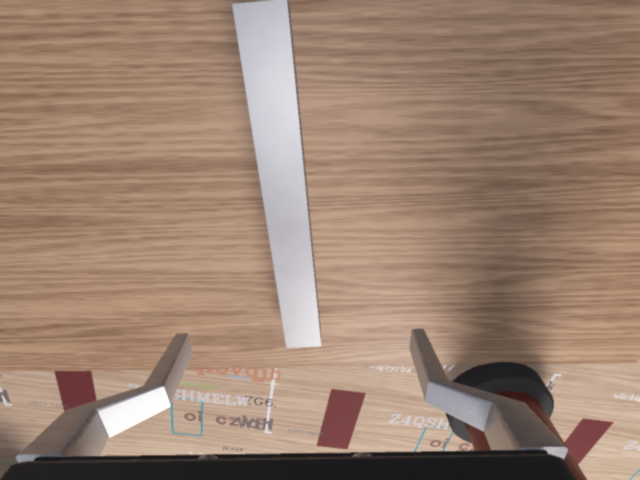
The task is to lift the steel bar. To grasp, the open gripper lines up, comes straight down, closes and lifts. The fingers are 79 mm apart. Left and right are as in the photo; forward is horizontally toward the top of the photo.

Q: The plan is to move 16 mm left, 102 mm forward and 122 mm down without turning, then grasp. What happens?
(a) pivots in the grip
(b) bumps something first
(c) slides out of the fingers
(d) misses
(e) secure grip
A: a
